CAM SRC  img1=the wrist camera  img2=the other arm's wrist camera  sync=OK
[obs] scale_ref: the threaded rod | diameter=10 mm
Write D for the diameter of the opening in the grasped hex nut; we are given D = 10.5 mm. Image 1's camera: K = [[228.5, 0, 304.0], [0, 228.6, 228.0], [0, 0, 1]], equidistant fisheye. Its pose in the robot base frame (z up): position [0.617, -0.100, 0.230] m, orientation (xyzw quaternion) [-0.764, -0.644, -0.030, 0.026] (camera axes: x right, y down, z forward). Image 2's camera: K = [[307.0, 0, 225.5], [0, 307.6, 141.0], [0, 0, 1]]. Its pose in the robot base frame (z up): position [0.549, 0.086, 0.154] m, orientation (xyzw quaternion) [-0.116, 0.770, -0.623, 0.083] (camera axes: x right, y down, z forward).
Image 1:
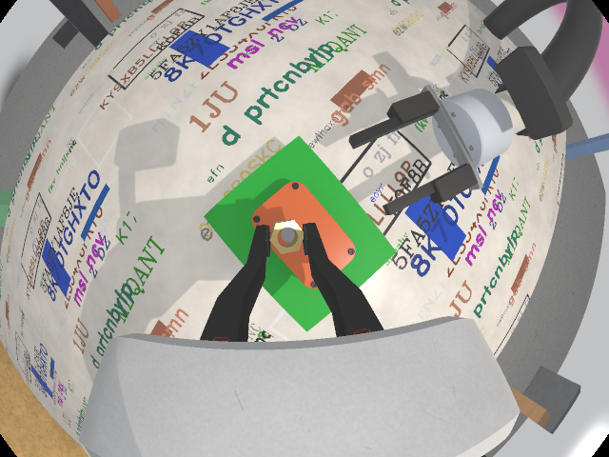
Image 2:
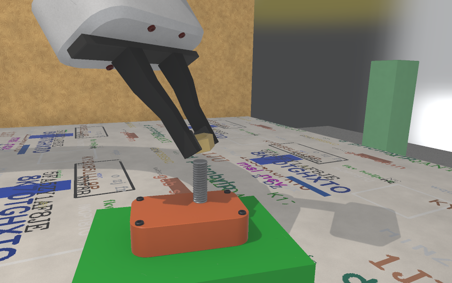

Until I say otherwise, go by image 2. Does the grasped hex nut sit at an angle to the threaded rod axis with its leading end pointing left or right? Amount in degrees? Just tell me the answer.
Right, 10°

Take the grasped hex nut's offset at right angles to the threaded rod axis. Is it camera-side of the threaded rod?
No.

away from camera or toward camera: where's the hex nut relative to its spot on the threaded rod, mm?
away from camera, 2.2 mm
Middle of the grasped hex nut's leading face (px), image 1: [285, 234]
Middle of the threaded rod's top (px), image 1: [289, 233]
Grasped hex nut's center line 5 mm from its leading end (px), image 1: [286, 236]
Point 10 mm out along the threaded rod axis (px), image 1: [289, 234]
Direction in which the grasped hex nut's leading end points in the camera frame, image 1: [-0.24, -0.12, 0.97]
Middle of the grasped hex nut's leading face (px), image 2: [201, 149]
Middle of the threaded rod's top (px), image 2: [200, 160]
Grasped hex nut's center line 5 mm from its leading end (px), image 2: [200, 142]
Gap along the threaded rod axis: 7.5 mm
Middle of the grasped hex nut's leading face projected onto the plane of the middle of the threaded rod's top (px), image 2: [201, 160]
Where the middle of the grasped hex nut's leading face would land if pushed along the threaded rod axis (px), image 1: [285, 234]
